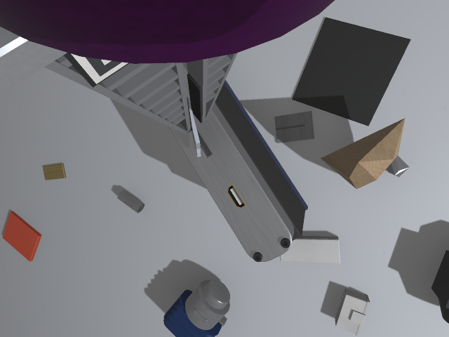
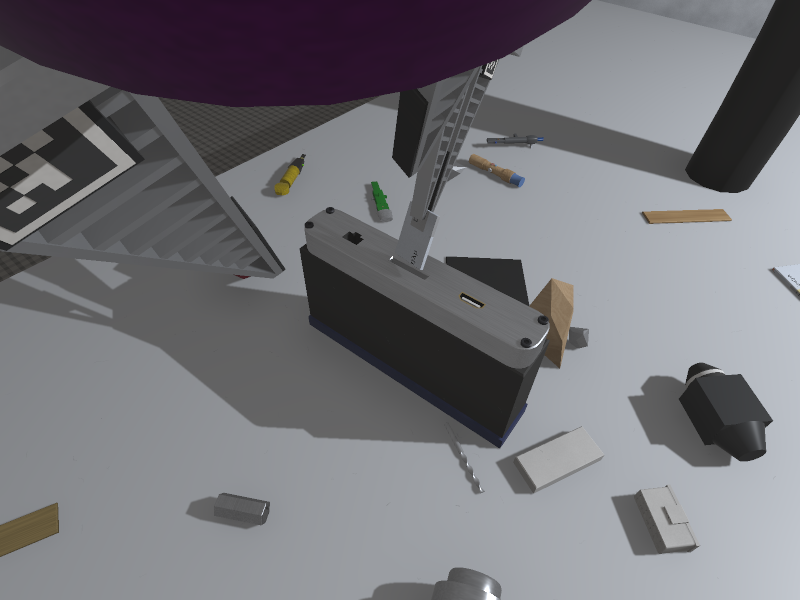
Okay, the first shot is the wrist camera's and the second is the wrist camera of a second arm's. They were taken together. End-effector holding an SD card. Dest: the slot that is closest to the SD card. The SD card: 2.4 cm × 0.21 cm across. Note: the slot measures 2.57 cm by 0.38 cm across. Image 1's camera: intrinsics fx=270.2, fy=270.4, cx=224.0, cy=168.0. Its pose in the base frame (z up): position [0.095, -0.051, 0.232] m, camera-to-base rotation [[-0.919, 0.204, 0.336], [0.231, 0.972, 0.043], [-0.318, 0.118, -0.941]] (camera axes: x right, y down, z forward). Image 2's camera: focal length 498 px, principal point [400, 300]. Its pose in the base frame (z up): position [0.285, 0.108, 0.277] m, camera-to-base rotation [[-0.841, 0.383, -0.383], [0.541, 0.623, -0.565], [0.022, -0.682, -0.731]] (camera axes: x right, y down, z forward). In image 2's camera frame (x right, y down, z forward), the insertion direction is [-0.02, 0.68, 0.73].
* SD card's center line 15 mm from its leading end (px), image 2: [415, 237]
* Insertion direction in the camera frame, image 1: [0.32, -0.12, 0.94]
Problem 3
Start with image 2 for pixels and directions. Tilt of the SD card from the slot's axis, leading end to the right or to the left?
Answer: Left
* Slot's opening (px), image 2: [408, 267]
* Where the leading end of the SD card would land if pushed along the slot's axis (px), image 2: [408, 267]
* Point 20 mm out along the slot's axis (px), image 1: [183, 138]
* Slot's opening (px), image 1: [198, 138]
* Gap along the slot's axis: 5 mm
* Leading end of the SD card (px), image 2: [408, 261]
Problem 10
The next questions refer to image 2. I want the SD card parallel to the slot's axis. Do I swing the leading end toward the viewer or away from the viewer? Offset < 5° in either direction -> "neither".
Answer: Away
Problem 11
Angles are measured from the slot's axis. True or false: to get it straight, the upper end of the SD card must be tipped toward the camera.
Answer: True
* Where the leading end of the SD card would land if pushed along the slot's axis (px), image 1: [198, 137]
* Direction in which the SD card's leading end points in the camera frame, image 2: [-0.28, 0.88, 0.38]
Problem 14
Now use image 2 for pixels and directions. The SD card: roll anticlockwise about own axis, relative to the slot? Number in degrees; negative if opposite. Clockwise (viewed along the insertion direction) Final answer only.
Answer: -18
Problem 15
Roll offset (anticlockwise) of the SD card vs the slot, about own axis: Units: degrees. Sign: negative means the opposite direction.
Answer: -18
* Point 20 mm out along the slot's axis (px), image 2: [409, 241]
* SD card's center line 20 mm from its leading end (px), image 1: [193, 127]
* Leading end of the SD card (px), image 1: [194, 137]
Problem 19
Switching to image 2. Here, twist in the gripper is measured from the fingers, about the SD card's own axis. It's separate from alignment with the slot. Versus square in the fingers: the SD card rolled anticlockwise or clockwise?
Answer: Clockwise
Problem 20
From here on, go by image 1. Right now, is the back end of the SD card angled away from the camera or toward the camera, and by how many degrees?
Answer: Toward the camera, 23 degrees
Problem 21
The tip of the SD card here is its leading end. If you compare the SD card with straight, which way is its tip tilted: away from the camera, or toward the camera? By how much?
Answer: Away from the camera, 23 degrees
